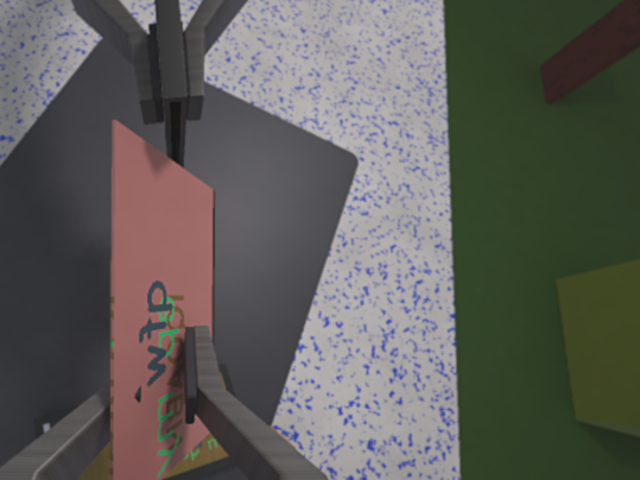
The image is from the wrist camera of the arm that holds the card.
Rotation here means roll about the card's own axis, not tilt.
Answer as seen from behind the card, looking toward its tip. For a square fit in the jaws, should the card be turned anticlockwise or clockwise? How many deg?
30 degrees clockwise
